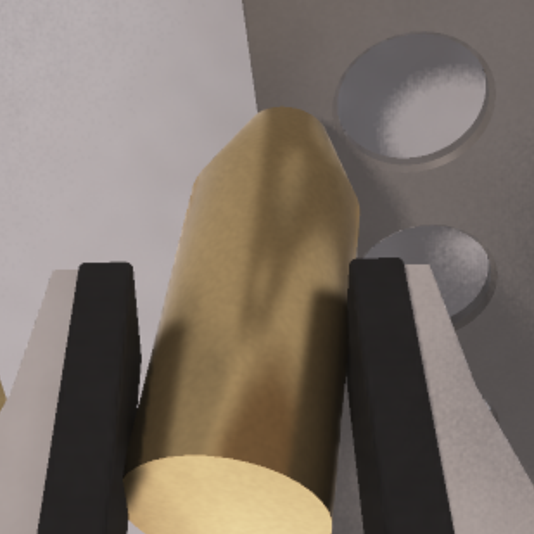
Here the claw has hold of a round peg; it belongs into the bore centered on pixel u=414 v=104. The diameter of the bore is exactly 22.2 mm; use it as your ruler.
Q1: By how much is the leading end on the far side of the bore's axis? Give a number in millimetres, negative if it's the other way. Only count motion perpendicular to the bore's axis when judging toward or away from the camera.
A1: -5.2
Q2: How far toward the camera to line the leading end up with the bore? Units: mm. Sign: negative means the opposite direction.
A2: -5.2
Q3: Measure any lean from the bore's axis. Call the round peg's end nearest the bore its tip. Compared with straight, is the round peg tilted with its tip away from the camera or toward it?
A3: It's tilted with its tip toward the camera.
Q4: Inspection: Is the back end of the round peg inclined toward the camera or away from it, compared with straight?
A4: The back end is inclined 9° away from the camera.
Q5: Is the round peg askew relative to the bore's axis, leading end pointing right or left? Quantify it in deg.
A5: 14° right
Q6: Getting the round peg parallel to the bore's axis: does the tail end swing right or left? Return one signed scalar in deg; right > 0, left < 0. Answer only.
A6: 14
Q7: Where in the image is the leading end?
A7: [286, 137]
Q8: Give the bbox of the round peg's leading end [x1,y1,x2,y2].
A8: [246, 106, 327, 165]
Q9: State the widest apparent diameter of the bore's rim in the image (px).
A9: 154
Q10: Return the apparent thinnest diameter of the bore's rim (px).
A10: 128
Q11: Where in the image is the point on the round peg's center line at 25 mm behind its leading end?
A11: [262, 281]
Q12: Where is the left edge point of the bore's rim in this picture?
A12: [339, 123]
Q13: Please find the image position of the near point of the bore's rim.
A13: [399, 39]
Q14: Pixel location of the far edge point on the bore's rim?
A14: [427, 165]
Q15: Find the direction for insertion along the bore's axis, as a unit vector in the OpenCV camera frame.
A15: [-0.05, -0.50, 0.87]
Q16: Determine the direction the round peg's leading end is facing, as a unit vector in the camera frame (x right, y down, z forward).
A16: [0.15, -0.66, 0.74]
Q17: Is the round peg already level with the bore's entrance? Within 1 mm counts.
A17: No
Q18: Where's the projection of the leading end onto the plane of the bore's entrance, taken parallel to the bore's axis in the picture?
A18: [282, 106]
